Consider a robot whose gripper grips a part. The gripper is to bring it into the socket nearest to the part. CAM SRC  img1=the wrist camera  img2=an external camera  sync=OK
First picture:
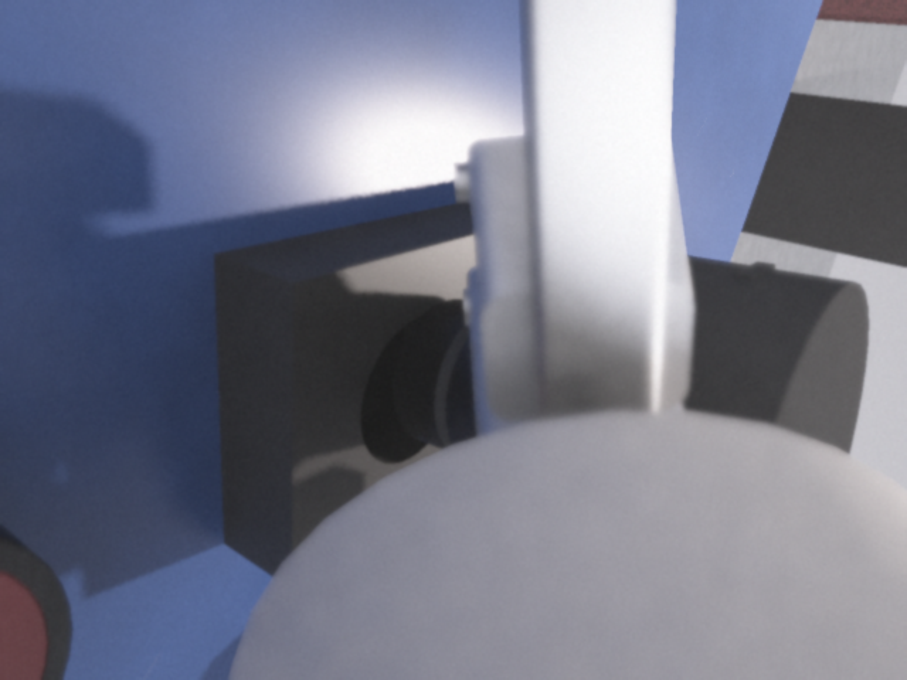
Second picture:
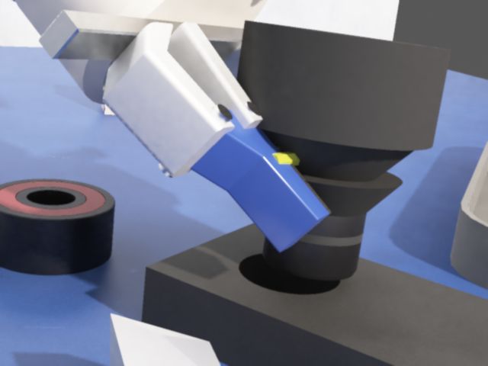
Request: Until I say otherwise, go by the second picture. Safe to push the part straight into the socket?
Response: Not yet. Swing the part's back end 5 degrees towards the camera, pivoting on its tip. Move the part 4.8 mm left and 1.7 mm towards the camera. Then slide it straight in.
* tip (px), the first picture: [440, 369]
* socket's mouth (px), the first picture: [415, 390]
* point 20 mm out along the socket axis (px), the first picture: [511, 430]
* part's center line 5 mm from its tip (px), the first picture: [462, 376]
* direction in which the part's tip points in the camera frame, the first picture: [-0.78, -0.21, 0.59]
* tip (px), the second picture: [308, 264]
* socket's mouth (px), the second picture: [289, 272]
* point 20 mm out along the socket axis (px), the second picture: [299, 201]
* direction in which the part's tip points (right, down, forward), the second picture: [-0.14, 0.97, 0.20]
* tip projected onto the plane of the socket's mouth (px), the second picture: [307, 272]
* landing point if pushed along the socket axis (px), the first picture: [429, 365]
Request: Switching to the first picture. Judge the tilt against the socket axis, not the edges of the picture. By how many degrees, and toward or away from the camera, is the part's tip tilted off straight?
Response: 4 degrees, away from the camera.
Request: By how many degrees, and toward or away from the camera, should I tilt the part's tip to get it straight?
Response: 4 degrees, toward the camera.
